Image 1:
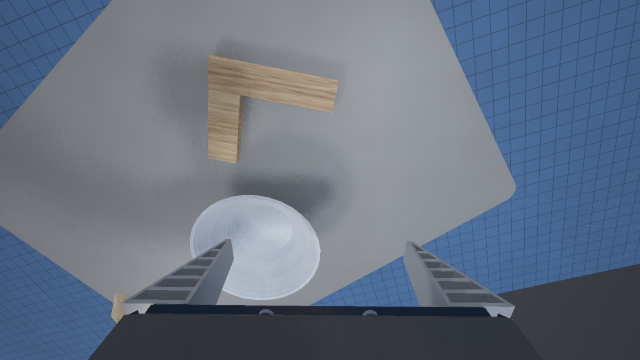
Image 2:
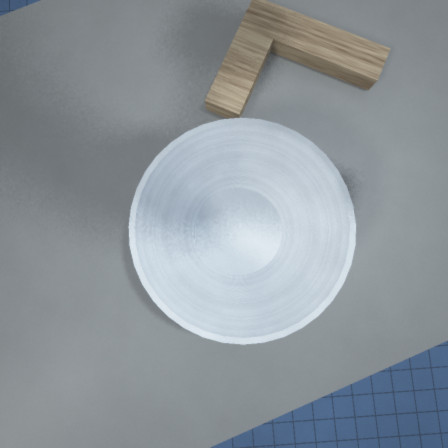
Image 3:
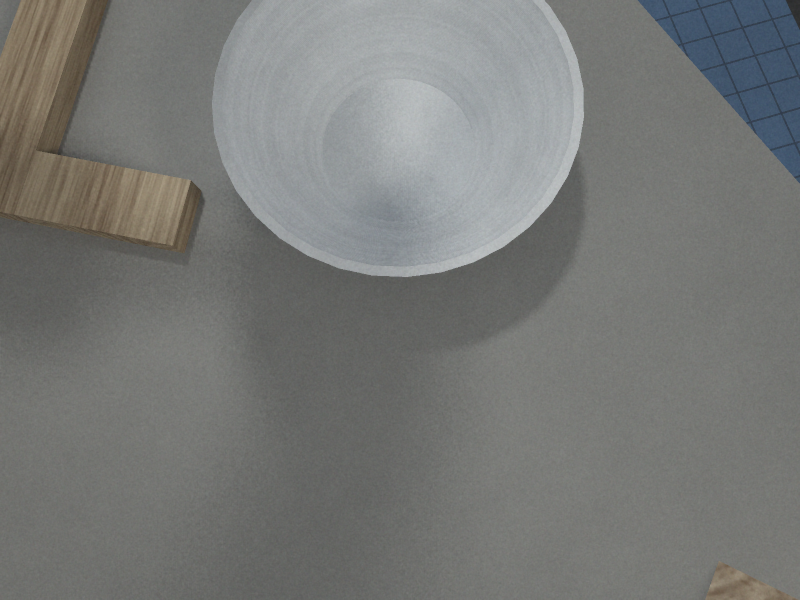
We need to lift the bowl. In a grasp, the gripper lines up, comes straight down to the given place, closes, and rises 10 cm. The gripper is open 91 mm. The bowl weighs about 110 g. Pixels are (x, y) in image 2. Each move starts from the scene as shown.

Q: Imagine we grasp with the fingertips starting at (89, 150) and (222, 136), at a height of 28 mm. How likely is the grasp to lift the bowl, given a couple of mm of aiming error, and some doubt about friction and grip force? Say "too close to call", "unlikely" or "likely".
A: unlikely

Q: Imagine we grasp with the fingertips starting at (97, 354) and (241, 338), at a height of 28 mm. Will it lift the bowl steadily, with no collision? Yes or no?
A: No
